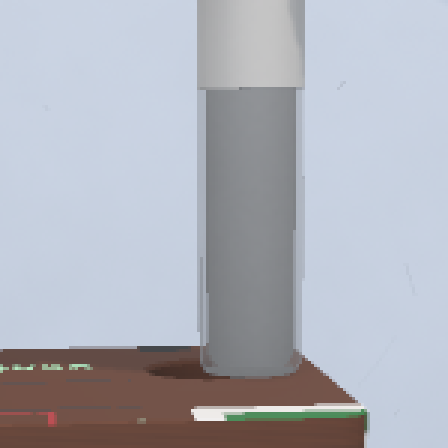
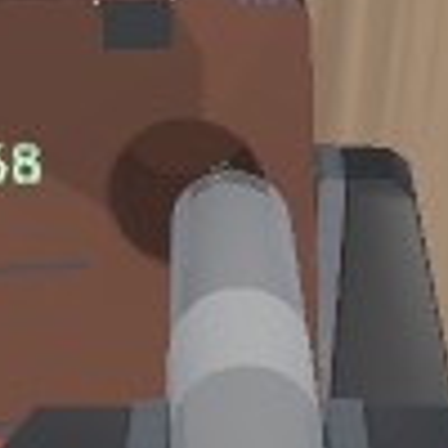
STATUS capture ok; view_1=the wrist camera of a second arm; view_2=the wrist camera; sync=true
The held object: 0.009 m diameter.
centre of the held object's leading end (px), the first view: [250, 370]
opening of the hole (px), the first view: [211, 369]
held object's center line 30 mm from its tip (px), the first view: [250, 19]
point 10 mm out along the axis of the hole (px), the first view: [210, 257]
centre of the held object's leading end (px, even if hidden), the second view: [230, 223]
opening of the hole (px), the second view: [186, 195]
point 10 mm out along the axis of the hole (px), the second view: [186, 241]
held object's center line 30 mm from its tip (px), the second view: [242, 389]
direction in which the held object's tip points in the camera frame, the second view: [-0.02, -0.33, 0.95]
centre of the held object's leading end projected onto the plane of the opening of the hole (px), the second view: [230, 222]
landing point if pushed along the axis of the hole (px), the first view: [250, 372]

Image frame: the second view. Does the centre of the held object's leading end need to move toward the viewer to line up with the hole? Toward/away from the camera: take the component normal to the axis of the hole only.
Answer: yes

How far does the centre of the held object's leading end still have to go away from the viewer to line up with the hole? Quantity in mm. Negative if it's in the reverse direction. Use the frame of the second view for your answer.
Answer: -2.3
